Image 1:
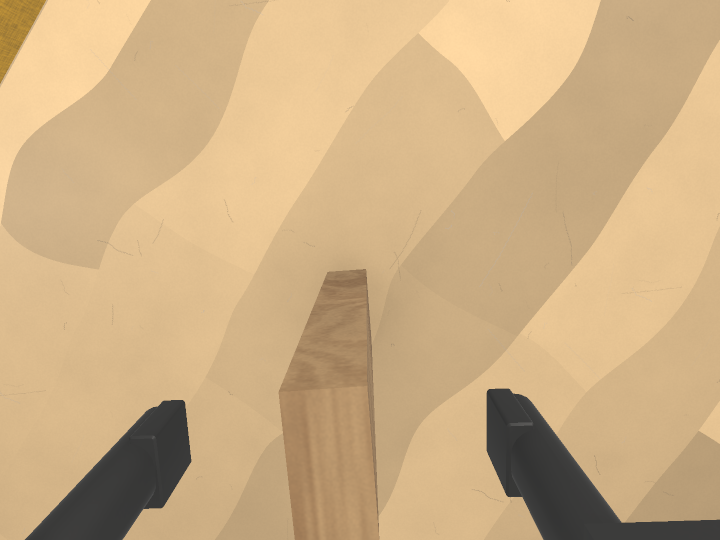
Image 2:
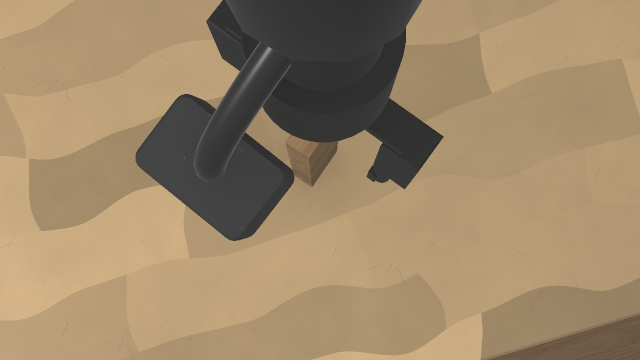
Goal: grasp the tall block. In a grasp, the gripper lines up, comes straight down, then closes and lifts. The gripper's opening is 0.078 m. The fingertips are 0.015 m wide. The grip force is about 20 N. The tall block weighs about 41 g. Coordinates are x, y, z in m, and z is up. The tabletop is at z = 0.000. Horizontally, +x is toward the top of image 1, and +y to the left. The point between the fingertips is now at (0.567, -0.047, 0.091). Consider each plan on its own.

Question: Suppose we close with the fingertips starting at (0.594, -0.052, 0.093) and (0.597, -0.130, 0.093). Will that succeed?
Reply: No

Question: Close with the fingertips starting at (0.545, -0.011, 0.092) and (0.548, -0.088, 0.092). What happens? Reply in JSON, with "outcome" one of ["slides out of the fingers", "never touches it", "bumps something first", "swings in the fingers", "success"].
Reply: {"outcome": "never touches it"}

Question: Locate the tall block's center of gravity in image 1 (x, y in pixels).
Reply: (343, 356)

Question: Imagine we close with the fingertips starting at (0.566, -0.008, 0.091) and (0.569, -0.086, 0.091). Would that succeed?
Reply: Yes.

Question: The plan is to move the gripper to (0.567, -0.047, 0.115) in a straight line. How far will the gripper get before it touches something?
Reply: All the way

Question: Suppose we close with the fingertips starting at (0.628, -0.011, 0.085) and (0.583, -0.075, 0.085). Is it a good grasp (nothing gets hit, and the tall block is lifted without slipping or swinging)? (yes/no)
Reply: no

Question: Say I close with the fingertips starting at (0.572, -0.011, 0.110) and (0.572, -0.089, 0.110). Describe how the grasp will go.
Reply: It's held firmly, and lifts cleanly.

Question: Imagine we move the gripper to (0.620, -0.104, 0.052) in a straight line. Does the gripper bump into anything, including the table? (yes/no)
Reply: yes

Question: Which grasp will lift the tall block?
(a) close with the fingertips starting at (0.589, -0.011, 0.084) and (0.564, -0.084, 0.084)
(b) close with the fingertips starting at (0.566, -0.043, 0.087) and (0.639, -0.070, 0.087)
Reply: (a)

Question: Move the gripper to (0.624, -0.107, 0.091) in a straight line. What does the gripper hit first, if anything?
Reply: The tall block

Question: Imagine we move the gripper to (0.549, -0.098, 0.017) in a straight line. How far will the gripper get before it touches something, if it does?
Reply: About 0.060 m
